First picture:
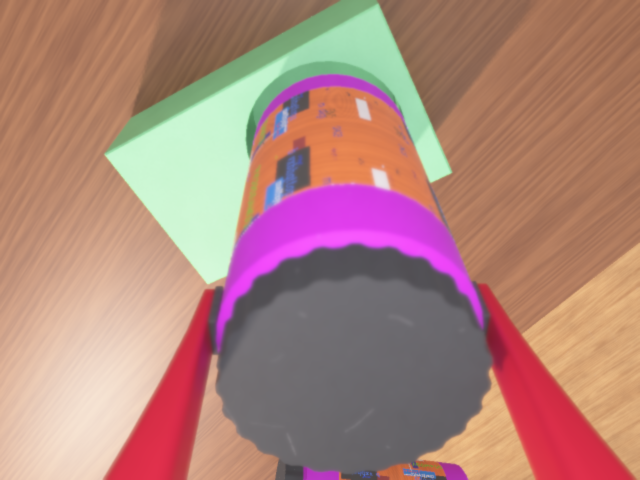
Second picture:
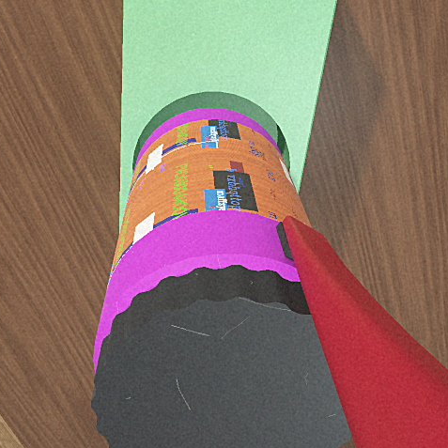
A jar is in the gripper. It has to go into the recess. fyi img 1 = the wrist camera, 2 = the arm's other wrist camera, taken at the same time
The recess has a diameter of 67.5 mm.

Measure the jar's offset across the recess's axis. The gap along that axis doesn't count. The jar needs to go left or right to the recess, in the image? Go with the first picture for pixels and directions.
Left
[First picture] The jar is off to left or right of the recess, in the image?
Right
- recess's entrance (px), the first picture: [326, 142]
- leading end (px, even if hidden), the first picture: [331, 149]
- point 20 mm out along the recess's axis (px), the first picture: [327, 162]
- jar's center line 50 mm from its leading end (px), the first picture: [337, 209]
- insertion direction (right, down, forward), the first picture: [-0.02, -0.54, 0.84]
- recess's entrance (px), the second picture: [211, 171]
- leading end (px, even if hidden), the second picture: [209, 181]
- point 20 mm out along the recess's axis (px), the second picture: [213, 190]
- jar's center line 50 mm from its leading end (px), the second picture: [214, 238]
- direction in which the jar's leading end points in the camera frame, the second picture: [-0.01, -0.52, 0.85]
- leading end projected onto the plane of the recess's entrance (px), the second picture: [209, 174]
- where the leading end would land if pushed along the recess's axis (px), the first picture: [330, 142]
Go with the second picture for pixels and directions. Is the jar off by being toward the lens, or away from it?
Away from the lens, 1.5 mm.
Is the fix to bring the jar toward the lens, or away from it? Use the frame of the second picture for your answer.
Toward the lens, 1.5 mm.
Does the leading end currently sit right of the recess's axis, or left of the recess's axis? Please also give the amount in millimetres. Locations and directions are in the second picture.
left, 1.1 mm
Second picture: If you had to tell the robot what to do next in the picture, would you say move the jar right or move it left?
I'd say move it right.
